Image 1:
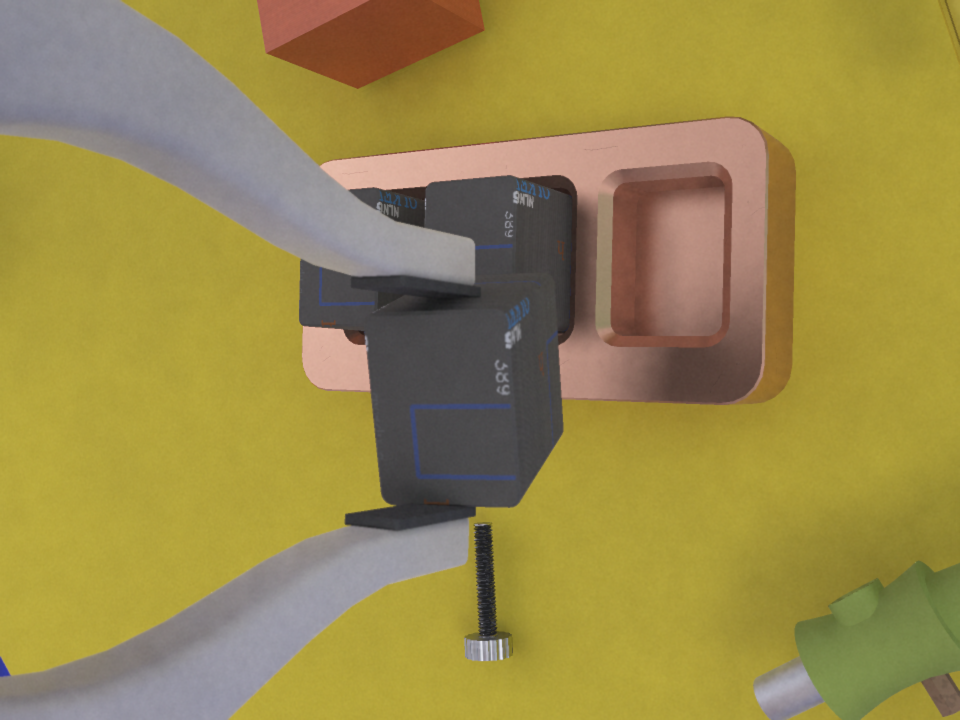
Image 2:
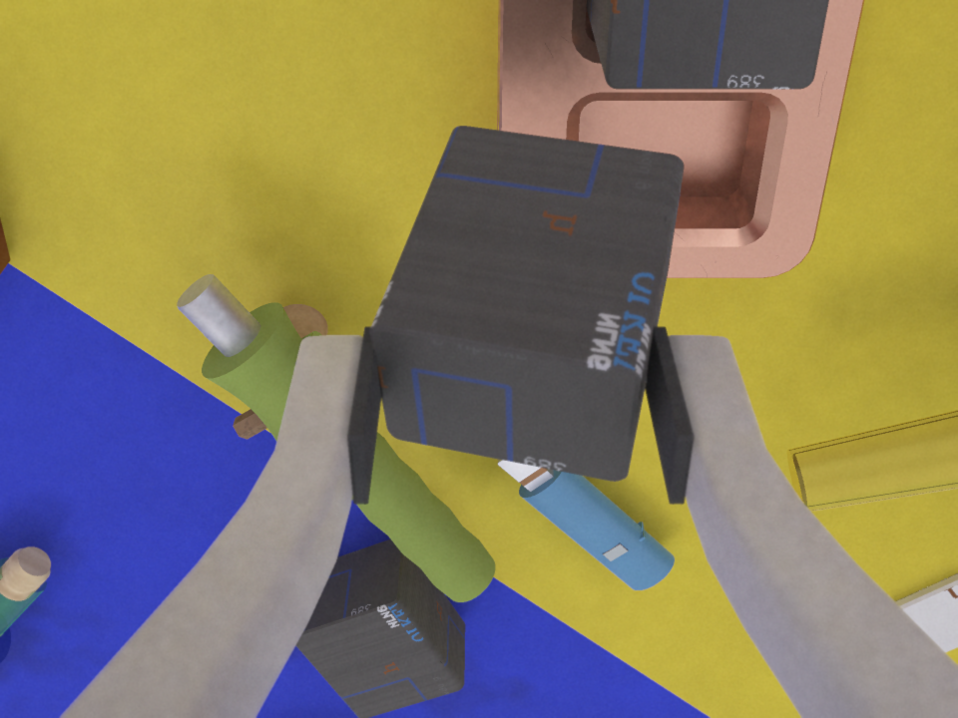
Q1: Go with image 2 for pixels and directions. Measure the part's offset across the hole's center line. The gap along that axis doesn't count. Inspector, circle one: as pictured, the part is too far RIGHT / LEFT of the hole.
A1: Left
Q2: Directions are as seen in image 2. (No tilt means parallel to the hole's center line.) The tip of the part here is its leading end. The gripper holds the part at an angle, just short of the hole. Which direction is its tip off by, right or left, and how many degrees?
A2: Right, 18 degrees
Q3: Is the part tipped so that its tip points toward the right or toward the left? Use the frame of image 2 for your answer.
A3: Its tip points toward the right.
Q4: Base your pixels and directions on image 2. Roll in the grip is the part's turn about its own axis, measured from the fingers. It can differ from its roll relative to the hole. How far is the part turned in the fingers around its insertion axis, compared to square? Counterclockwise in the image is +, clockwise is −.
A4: 2°
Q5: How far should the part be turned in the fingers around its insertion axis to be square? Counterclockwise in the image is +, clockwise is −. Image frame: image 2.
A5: -2°
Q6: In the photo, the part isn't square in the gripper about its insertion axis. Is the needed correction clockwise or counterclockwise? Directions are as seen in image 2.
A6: Clockwise
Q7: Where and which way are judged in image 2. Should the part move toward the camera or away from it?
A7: away
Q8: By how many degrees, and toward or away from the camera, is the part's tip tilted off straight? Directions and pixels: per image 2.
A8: 12 degrees, toward the camera.
